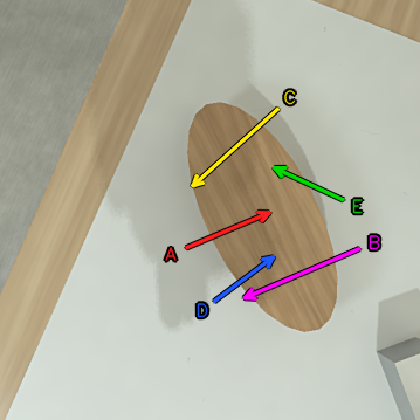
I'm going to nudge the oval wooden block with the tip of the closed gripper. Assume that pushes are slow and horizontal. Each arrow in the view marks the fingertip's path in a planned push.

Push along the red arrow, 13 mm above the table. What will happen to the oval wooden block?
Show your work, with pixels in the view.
The push goes from (186, 247) to (268, 213).
In the view, it goes mostly right.
The center of mass is at (259, 216).
The push's line passes through the center of mass.
Pushing right, through the center of mass, slides it with almost no turn.
Answer: It slides along with almost no turn.
